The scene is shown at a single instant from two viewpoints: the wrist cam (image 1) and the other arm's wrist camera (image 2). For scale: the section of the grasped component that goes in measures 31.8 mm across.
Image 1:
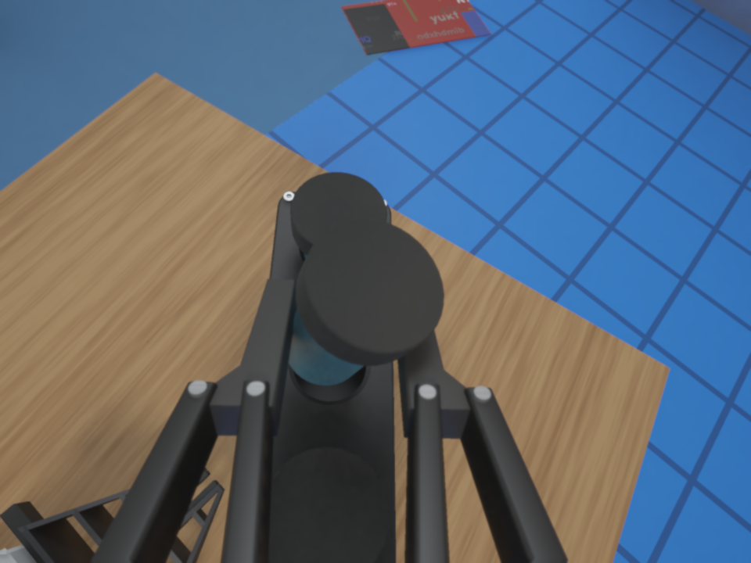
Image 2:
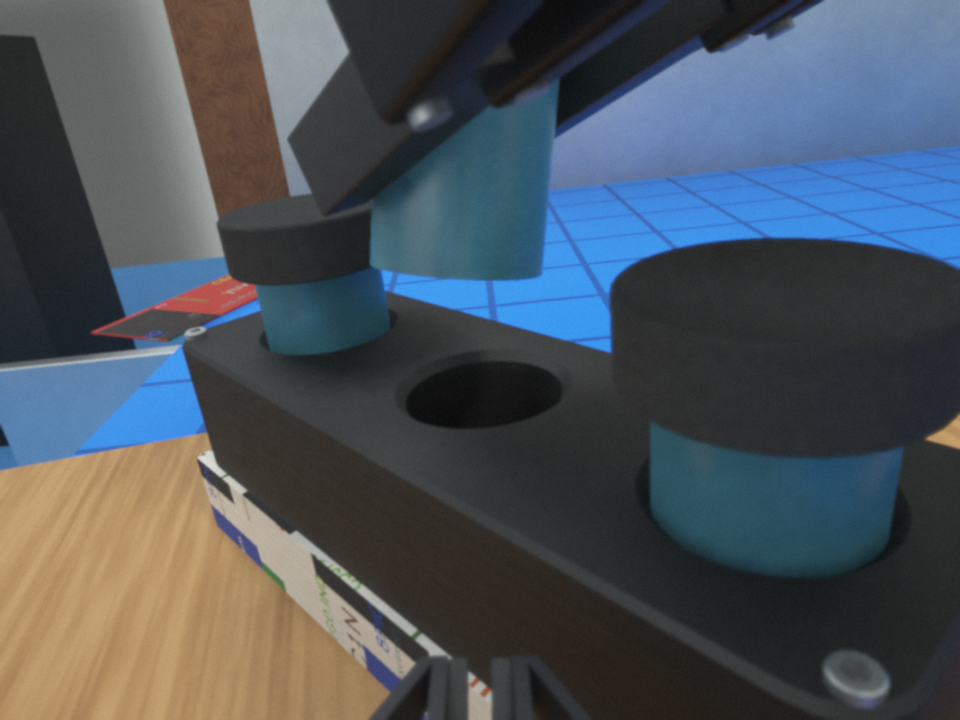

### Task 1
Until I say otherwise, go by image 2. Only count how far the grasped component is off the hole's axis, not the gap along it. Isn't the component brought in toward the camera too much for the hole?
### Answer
Yes

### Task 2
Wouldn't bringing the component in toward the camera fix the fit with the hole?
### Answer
No

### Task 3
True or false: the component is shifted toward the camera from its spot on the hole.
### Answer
True

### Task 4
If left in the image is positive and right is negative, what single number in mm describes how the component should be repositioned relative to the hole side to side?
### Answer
-2.5 mm

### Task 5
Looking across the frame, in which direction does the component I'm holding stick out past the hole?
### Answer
To the left.

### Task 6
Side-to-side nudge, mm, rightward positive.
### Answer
2.5 mm

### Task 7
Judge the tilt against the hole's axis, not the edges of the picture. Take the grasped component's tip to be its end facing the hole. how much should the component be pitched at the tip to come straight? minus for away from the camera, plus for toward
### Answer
-9°

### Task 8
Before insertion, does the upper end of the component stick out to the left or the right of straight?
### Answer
right
